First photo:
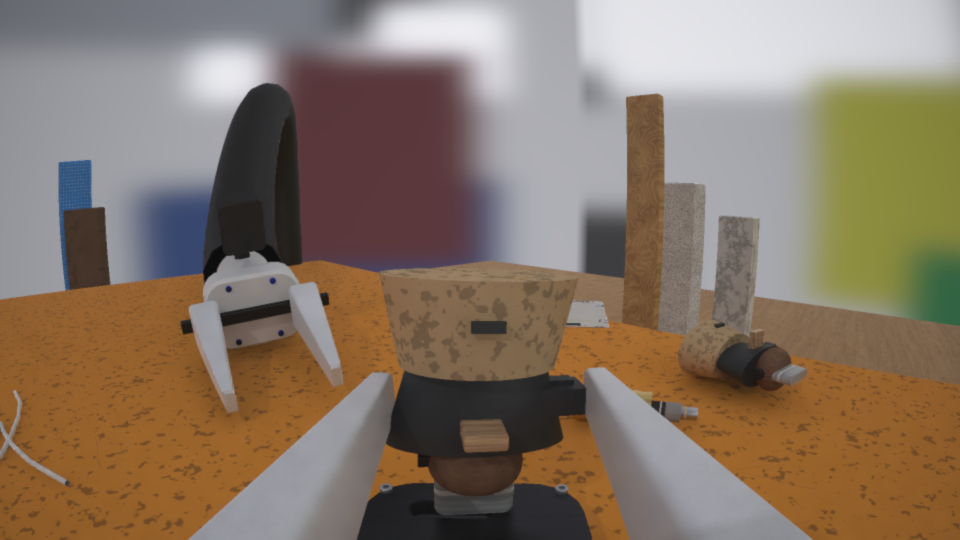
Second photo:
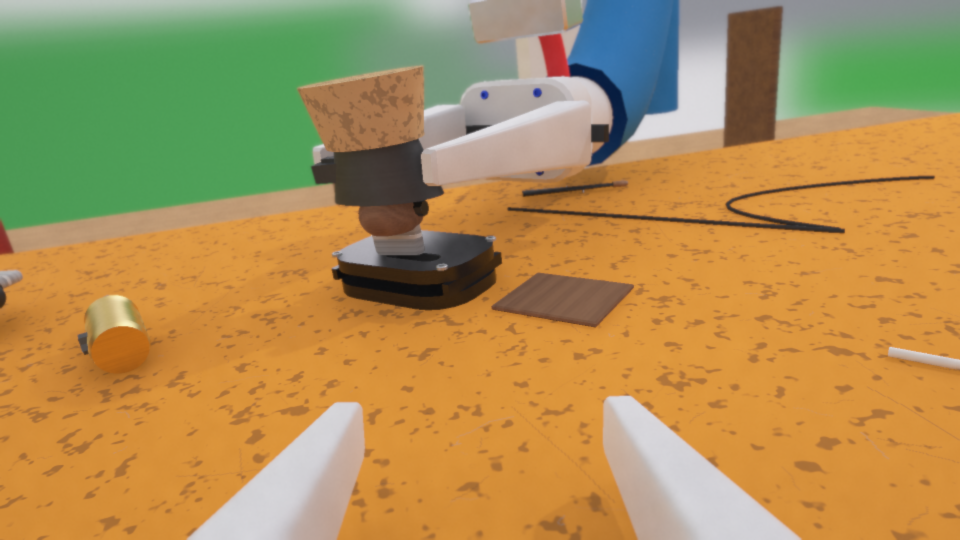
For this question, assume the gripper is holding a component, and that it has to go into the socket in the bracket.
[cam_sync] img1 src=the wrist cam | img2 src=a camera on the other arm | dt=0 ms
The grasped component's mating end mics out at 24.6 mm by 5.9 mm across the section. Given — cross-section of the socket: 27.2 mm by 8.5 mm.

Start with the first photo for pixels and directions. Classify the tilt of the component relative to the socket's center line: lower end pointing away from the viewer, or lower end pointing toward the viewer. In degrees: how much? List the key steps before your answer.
Lower end at [473, 509]
50 mm back along its center line: [477, 359]
If it were straight, that would be at [471, 363]
The difference has a component of 4.0 px away from the viewer
At about 1.22 px/mm, that's 4.0 / 1.22 = 3.3 mm
Its tail end leans asin(3.3 / 50) = 4° that way, so its lower end points toward the viewer
So: toward, 4 deg
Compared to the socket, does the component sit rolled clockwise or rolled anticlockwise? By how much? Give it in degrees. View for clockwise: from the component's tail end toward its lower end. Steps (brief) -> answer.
Across its lower end, its midline runs from [437, 510] to [509, 506]
Matched to the socket, that would run from [437, 507] to [510, 509]
So it's rolled about 8° anticlockwise
So: anticlockwise, 8 deg
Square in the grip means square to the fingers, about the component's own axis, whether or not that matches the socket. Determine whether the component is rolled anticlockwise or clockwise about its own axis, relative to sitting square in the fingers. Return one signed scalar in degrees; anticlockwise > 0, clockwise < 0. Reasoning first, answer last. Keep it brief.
Across its lower end, its midline runs from [437, 510] to [509, 506]
Square in the fingers, that would run from [437, 507] to [510, 509]
So it's rolled about 8° anticlockwise
So: +8
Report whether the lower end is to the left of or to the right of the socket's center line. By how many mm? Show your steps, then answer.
Lower end at [473, 509], socket at [451, 509]
Gap along the axis ≈ 0.7 mm
Pushed straight in, it lands at [473, 510]
Its miss has a component of 22.4 px to the right
Scale that way ≈ 3.17 px/mm
Offset = 22.4 / 3.17 = 7.1 mm
So: right, 7.1 mm
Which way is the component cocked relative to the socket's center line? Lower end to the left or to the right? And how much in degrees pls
left, 2 deg
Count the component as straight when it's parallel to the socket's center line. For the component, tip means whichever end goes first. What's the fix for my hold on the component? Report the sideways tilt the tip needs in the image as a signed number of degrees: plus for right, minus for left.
2°
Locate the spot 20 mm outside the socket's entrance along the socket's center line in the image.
[449, 457]
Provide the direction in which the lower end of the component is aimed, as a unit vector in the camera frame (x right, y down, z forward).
[-0.03, 1.00, 0.08]
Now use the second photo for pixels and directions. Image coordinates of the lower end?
[400, 252]
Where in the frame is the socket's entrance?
[412, 255]
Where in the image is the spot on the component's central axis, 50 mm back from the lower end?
[373, 138]
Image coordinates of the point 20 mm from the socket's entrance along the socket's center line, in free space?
[405, 210]
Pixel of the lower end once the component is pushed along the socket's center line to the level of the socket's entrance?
[401, 253]
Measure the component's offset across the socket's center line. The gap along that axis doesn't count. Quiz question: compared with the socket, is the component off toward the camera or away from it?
Away from it
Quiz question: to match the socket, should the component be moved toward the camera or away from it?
Toward it
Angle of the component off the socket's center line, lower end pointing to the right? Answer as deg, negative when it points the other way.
+4
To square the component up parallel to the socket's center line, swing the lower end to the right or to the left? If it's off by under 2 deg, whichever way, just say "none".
left
